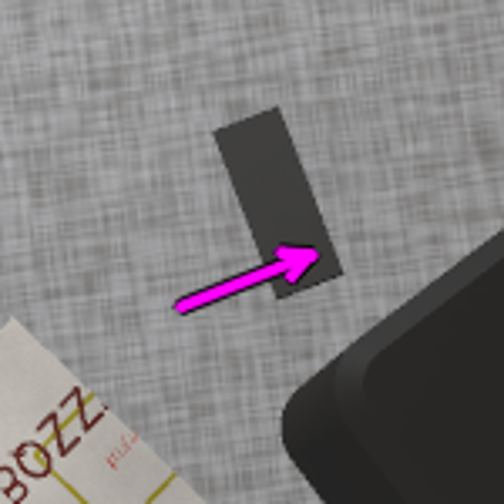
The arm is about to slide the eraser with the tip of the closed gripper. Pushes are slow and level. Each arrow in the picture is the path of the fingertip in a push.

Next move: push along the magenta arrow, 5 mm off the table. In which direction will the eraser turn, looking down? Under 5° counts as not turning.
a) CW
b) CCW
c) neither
b
